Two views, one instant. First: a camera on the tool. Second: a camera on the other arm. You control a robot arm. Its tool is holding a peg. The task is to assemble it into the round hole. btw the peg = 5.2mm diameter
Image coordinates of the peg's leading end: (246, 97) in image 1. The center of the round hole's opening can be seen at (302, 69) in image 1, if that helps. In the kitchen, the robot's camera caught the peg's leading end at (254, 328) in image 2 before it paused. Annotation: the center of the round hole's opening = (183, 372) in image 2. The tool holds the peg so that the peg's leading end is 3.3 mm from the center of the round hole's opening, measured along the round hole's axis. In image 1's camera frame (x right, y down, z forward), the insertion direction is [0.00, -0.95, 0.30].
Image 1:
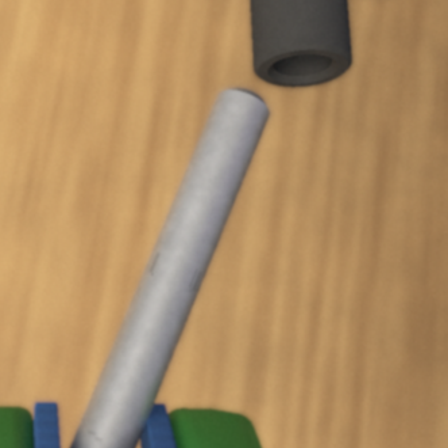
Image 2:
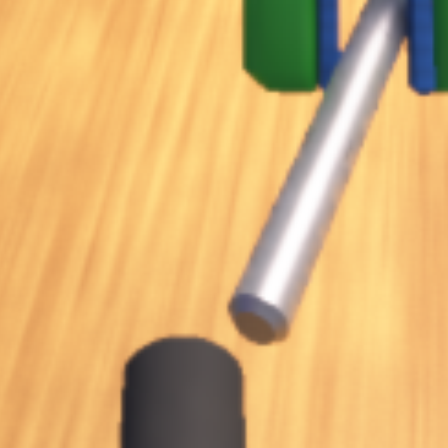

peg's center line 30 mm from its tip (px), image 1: (124, 394)
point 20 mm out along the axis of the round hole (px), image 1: (315, 275)
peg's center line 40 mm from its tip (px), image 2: (386, 15)
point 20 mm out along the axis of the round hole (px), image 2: (184, 168)
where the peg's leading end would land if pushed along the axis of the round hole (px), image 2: (256, 366)
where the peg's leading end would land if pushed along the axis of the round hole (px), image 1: (245, 65)
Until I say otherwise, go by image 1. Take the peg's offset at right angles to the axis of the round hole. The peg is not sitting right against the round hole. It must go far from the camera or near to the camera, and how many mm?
Far from the camera, by 2.0 mm.
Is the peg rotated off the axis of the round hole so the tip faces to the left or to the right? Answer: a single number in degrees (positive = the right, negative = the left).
22
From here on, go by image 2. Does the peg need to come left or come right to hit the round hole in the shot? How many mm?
Left, 5.6 mm
